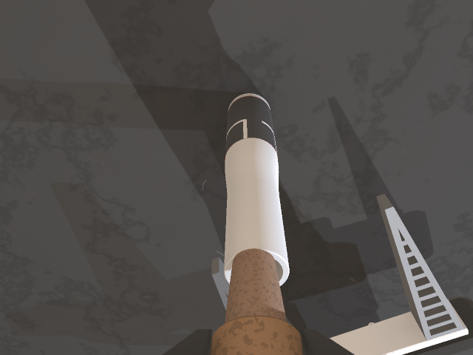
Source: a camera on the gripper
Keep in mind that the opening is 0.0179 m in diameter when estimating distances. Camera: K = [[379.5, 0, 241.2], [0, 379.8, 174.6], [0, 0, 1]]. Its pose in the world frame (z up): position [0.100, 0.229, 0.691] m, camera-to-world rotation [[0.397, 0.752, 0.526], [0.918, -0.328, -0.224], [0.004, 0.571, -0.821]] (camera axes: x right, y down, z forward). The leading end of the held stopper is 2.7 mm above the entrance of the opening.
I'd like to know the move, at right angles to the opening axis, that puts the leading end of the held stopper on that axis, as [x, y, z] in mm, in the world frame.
[7.9, -2.1, 0.0]
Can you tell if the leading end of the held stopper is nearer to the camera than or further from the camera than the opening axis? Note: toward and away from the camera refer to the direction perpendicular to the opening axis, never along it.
nearer
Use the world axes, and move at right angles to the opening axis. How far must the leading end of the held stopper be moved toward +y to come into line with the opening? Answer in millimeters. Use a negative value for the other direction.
-2.1
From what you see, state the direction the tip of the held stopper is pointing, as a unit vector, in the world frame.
[-0.04, 0.02, -1.00]
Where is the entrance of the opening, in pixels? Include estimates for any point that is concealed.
(256, 273)
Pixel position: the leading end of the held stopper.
(253, 262)
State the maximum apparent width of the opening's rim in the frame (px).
53
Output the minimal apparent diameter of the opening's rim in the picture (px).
35
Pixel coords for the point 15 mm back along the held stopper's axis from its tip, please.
(255, 303)
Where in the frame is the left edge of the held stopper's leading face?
(232, 263)
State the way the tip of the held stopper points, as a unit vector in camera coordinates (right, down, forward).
[0.00, -0.61, 0.79]
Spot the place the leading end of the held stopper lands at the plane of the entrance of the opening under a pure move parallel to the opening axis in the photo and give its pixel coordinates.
(253, 256)
